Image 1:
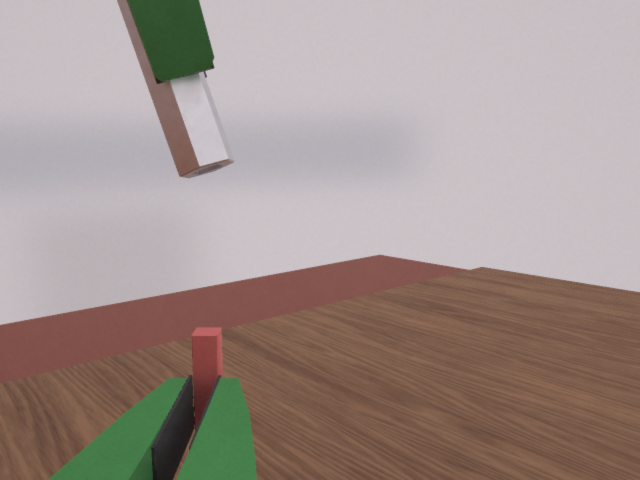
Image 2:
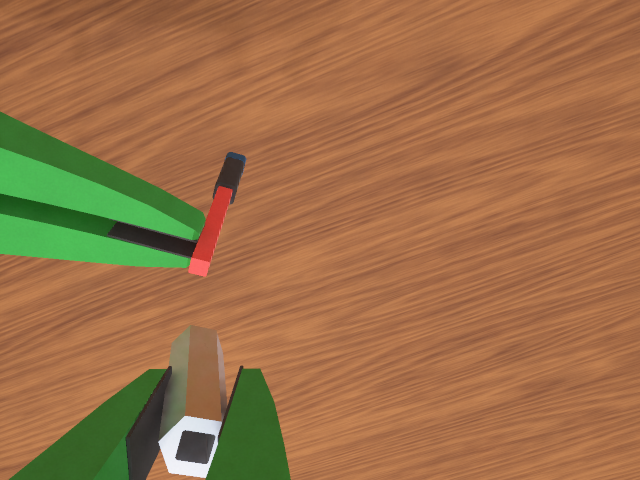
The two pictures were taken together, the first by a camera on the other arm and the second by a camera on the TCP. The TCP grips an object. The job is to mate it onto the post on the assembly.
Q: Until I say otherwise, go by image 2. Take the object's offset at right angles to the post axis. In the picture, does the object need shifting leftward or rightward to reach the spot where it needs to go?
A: It needs shifting leftward.
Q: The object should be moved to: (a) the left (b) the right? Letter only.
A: a
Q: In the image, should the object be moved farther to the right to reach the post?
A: No
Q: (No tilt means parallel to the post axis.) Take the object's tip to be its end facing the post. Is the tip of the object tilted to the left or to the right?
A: The tip is tilted to the left.
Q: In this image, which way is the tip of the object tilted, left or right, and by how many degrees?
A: Left, 5 degrees
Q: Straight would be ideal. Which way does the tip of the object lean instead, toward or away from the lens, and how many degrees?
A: Away from the lens, 19°
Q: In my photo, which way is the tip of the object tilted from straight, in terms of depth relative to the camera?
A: Away from the camera
